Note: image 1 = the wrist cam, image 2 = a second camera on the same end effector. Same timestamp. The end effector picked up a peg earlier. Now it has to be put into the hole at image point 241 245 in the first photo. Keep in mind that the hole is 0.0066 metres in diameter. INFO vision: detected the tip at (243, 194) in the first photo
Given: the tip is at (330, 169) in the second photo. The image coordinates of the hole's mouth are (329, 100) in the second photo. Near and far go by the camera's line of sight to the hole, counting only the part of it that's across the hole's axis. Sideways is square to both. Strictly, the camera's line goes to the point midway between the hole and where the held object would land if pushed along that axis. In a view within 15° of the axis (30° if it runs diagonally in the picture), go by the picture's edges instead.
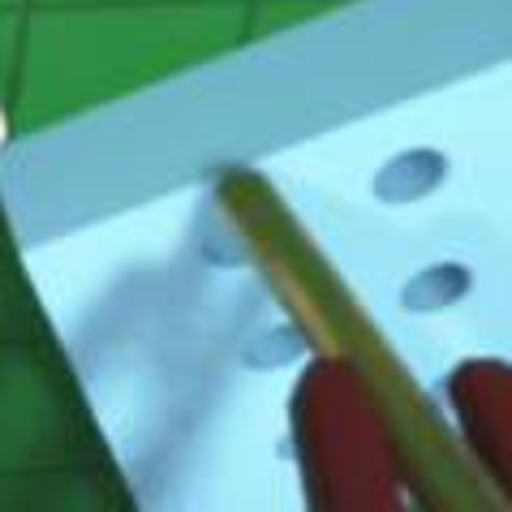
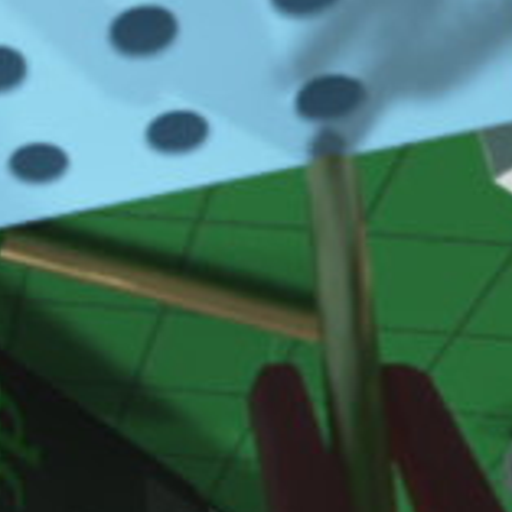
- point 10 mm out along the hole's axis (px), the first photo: (280, 320)
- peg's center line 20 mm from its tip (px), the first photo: (346, 341)
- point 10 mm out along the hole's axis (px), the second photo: (345, 171)
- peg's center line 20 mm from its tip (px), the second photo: (346, 326)
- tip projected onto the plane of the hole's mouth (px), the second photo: (327, 153)
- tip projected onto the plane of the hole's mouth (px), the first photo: (234, 178)
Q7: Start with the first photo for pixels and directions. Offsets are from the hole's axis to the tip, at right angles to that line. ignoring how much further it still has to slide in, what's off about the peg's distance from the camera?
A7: it's too close
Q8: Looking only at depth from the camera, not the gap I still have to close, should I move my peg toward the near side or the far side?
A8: Toward the far side.
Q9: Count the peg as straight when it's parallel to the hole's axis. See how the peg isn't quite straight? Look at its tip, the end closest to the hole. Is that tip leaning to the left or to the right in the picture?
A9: Left
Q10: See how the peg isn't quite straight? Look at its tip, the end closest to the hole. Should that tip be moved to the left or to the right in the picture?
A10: Right
